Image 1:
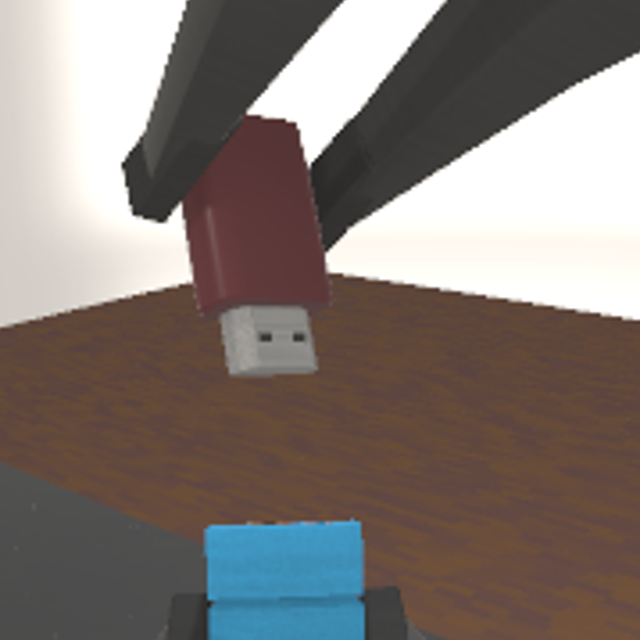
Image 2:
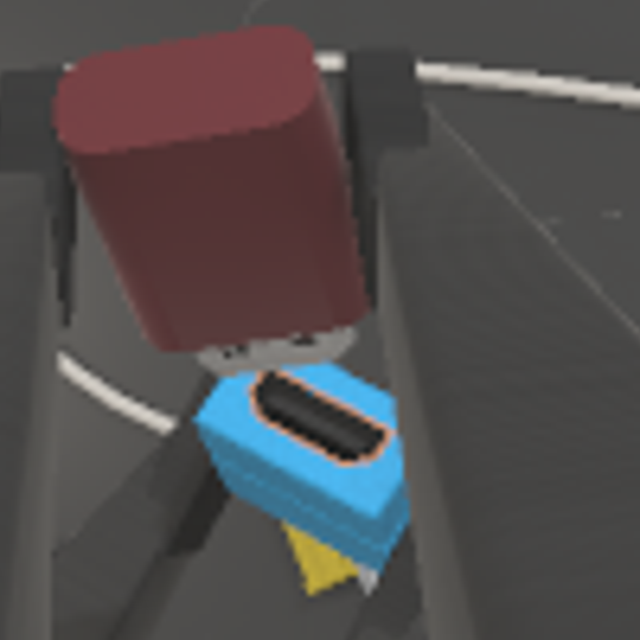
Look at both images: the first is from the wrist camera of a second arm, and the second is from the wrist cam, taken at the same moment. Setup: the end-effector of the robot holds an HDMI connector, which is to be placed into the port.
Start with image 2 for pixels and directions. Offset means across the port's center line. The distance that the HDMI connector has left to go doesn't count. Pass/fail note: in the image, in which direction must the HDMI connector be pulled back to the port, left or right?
Right
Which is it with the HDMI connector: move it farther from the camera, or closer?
Move it farther from the camera, 1.1 mm.
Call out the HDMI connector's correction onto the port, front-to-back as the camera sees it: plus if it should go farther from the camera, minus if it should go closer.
+1.1 mm
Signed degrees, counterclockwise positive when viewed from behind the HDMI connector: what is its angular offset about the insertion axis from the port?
+38
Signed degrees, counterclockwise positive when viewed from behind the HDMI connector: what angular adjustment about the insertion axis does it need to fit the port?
-38
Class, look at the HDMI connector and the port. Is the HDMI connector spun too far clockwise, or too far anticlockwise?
anticlockwise
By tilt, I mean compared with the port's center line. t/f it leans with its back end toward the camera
false
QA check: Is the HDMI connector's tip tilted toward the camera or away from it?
The tip is tilted 10° toward the camera.
